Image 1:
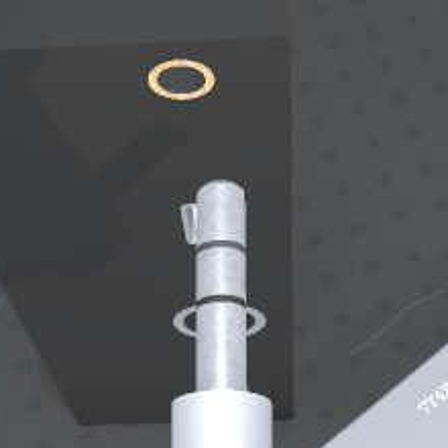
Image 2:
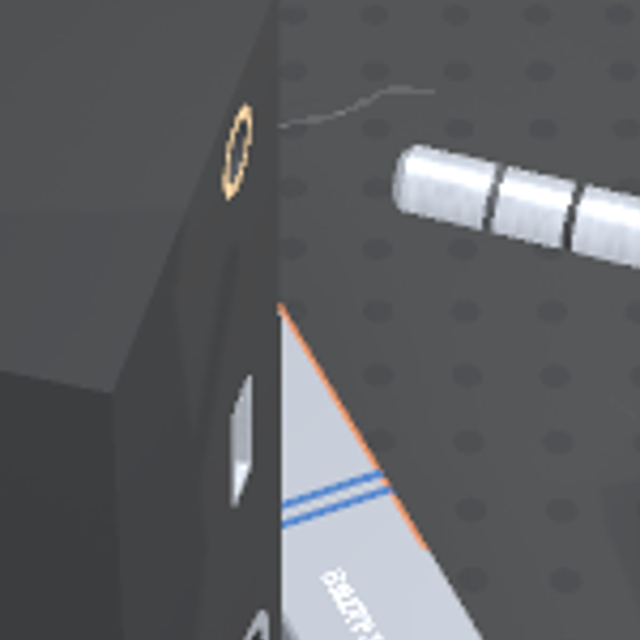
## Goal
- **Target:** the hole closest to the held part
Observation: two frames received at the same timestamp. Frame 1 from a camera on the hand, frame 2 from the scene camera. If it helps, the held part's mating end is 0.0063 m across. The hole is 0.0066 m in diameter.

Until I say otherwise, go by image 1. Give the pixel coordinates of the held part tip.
(220, 187)
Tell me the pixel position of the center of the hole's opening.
(181, 80)
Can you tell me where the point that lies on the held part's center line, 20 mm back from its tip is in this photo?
(221, 329)
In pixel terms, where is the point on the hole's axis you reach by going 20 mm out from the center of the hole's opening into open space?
(180, 211)
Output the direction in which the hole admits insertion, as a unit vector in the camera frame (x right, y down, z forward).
[0.00, -0.93, 0.36]
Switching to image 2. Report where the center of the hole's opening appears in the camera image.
(237, 151)
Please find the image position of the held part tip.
(398, 175)
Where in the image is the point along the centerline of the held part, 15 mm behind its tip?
(553, 212)
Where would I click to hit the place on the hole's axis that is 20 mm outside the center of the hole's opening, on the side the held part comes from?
(445, 191)
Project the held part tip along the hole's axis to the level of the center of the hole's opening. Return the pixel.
(252, 146)
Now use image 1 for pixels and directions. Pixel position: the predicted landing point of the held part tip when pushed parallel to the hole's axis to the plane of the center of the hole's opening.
(219, 95)
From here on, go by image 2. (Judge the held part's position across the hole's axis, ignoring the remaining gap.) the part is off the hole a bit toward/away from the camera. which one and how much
away, 6.4 mm
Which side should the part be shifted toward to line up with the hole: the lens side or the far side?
the lens side
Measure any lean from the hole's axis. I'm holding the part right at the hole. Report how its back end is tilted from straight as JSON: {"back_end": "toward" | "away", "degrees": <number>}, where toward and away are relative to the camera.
{"back_end": "away", "degrees": 2.0}
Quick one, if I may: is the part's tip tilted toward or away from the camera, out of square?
Toward
